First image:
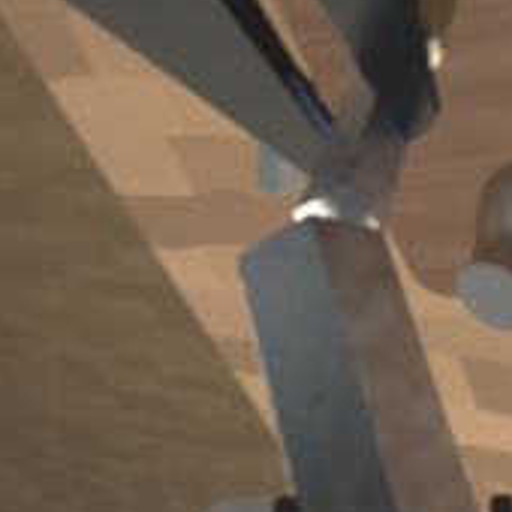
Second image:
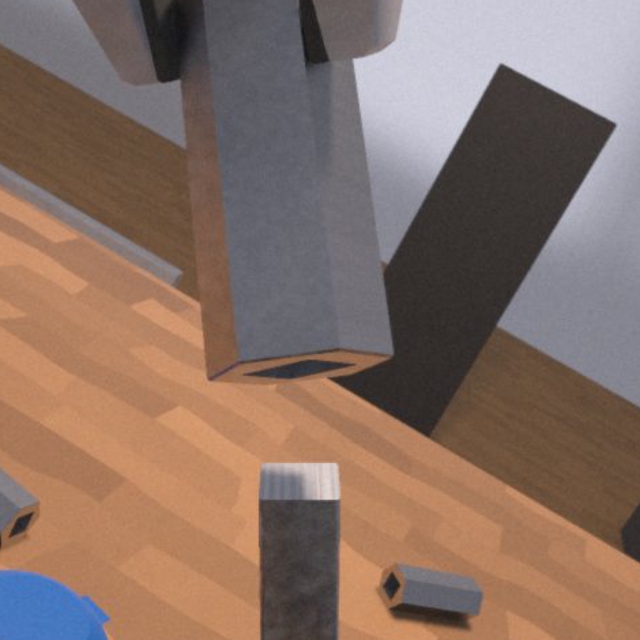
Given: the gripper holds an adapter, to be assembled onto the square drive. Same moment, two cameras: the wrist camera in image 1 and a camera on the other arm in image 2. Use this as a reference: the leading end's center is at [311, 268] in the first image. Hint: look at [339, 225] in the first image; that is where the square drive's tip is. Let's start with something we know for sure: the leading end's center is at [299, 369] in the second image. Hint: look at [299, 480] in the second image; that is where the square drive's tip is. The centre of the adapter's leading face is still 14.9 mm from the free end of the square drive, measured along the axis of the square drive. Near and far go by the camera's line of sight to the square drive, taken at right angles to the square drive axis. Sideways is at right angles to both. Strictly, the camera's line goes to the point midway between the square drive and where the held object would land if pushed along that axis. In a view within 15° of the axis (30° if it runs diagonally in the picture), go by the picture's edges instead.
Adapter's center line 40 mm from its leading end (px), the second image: [263, 49]
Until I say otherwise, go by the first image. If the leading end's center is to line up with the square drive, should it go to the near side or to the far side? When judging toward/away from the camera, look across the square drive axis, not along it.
Far side
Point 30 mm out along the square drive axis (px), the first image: [298, 347]
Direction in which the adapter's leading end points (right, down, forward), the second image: [0.11, 0.97, -0.24]
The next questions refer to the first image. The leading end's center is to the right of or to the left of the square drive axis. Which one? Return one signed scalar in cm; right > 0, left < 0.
-0.2
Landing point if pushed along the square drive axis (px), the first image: [331, 214]
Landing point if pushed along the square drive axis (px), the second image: [299, 488]
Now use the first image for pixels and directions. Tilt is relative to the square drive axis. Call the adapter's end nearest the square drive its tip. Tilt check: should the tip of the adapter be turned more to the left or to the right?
right
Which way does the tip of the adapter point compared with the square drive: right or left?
Left
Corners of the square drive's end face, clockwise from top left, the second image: [261, 462], [337, 462], [341, 500], [258, 500]
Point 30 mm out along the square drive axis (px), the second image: [299, 235]
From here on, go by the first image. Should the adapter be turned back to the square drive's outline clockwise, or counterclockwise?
counterclockwise
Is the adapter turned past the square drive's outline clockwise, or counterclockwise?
clockwise
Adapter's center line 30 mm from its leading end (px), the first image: [370, 468]
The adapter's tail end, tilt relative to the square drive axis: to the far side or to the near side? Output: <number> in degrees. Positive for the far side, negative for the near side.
+13
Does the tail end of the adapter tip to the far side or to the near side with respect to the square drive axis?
Far side
